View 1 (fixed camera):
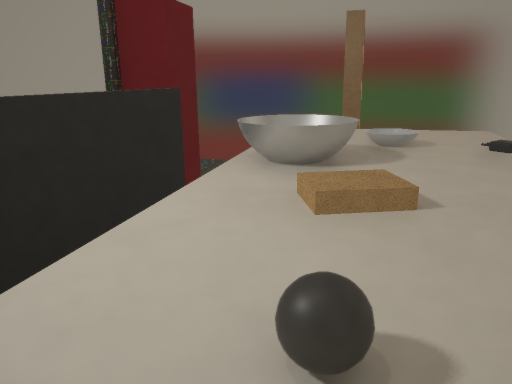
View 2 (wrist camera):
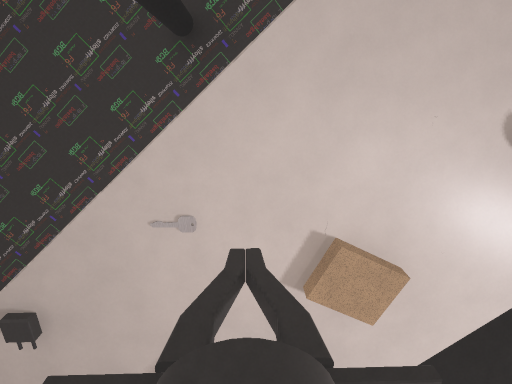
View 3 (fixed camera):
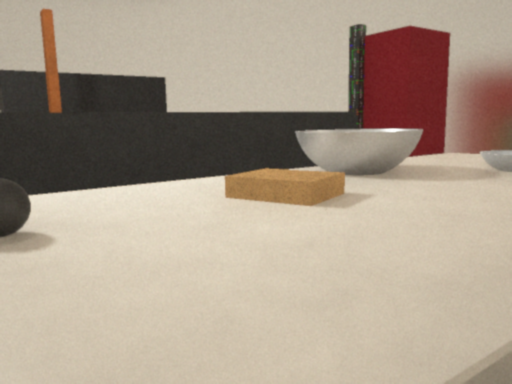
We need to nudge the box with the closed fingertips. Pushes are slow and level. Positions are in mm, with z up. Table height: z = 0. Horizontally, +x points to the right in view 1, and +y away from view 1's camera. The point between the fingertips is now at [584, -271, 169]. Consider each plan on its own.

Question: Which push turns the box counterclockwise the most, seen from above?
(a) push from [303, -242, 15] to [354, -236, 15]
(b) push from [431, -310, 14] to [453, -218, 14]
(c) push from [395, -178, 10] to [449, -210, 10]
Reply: (b)

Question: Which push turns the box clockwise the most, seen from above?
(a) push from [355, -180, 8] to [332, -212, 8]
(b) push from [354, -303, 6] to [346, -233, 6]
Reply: (b)

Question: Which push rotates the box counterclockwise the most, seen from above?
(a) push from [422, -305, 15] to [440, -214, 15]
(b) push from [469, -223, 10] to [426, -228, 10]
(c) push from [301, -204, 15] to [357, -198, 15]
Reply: (a)

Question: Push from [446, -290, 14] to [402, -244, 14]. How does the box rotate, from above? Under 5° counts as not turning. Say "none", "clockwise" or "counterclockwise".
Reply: counterclockwise

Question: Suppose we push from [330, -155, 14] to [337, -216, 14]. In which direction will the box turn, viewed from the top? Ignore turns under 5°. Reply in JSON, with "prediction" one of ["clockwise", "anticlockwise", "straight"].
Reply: {"prediction": "anticlockwise"}

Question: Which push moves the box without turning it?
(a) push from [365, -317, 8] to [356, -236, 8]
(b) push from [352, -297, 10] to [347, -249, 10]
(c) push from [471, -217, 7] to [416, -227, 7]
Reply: (c)

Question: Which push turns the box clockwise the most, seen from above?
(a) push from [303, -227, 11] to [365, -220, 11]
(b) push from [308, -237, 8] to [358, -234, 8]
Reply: (a)
